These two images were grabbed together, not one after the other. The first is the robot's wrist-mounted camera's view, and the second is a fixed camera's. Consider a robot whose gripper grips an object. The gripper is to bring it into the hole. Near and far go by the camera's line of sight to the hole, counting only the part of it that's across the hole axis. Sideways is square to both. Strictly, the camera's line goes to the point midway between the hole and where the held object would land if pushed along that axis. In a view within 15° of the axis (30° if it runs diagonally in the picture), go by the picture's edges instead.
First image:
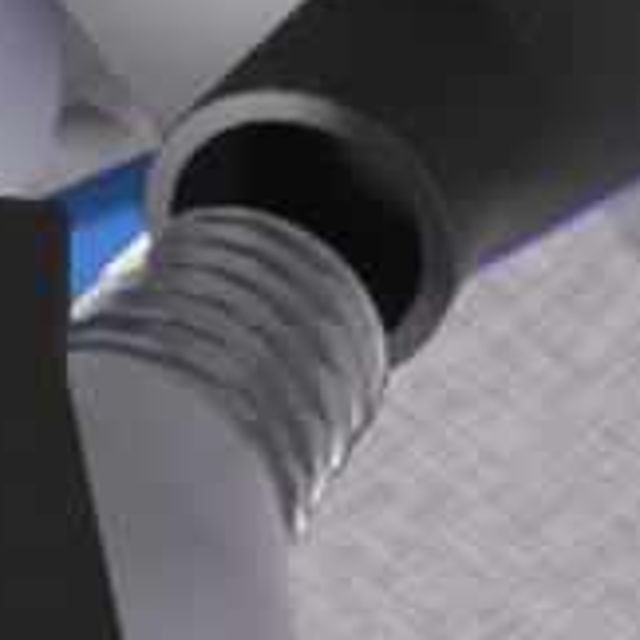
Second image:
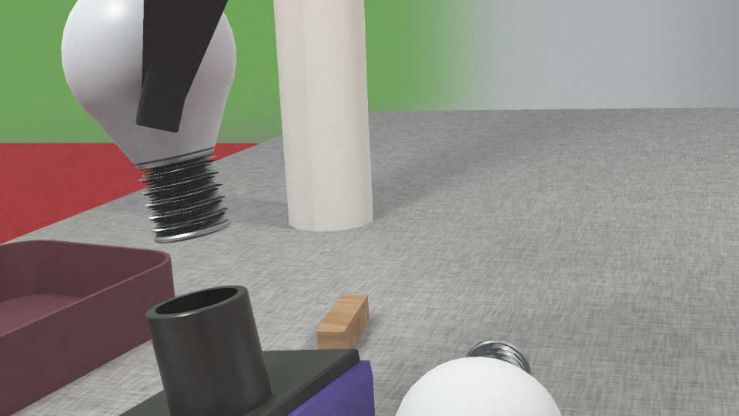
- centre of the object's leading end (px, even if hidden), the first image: [253, 330]
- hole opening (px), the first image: [293, 242]
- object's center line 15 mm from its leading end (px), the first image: [182, 422]
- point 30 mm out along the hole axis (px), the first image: [164, 403]
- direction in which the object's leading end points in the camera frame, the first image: [0.36, -0.30, 0.88]
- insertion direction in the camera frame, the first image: [0.36, -0.30, 0.88]
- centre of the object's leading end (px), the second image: [193, 233]
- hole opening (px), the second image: [196, 300]
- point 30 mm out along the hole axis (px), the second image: [174, 209]
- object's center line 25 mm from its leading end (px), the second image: [175, 157]
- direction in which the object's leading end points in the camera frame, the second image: [0.20, 0.97, 0.14]
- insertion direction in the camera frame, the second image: [0.20, 0.97, 0.14]
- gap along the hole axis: 21 mm
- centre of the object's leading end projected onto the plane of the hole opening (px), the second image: [208, 295]
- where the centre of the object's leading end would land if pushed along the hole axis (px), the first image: [335, 224]
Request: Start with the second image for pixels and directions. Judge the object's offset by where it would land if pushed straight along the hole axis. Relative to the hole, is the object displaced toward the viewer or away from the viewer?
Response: Away from the viewer
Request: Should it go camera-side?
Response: Yes.
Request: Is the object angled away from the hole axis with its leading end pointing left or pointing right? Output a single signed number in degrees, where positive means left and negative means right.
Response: 0.0
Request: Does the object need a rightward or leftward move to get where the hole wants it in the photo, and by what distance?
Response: Leftward, 4 mm
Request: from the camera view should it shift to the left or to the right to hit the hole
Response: to the left
